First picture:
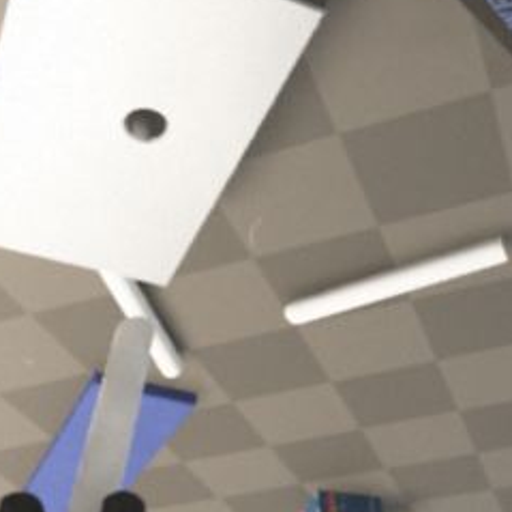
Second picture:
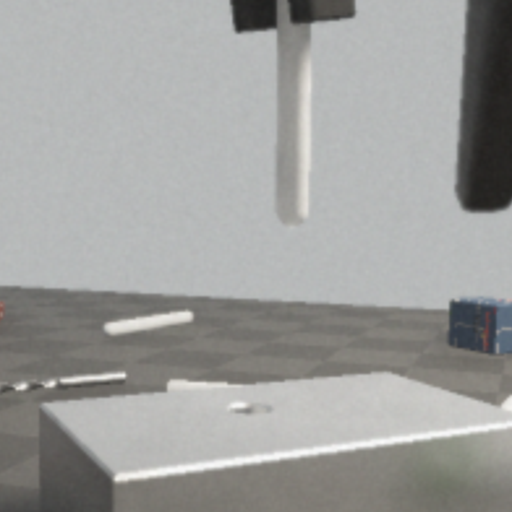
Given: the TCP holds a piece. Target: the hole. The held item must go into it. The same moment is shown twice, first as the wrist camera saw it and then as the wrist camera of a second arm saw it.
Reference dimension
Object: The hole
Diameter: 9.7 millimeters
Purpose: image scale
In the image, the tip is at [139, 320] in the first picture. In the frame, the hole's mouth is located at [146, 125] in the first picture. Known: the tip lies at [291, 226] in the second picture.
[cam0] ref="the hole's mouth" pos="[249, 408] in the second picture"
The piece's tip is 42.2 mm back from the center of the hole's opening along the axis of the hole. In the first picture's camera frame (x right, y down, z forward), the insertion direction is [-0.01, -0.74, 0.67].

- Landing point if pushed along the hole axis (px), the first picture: [154, 172]
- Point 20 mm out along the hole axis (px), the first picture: [138, 190]
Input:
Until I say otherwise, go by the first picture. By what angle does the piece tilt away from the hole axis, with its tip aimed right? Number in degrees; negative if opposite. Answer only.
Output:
6
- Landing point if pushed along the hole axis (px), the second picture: [288, 397]
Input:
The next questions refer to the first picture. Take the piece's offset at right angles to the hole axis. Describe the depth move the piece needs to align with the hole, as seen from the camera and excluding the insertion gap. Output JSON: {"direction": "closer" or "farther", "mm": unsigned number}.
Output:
{"direction": "closer", "mm": 14.7}
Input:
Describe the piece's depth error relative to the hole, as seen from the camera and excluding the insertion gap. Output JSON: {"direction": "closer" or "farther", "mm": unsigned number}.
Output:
{"direction": "farther", "mm": 14.7}
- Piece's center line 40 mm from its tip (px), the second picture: [293, 53]
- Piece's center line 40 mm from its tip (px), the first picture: [94, 497]
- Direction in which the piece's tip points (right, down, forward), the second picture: [0.00, 0.96, 0.27]
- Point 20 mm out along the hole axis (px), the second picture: [251, 323]
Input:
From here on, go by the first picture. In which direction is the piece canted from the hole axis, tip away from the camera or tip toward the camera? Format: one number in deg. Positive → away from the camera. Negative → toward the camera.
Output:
7
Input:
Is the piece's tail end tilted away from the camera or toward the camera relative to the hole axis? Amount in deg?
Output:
Toward, 7 degrees
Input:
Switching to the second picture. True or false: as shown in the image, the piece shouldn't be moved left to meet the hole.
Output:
False
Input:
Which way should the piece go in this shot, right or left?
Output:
It should go left.
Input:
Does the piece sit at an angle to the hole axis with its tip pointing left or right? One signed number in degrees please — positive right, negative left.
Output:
1
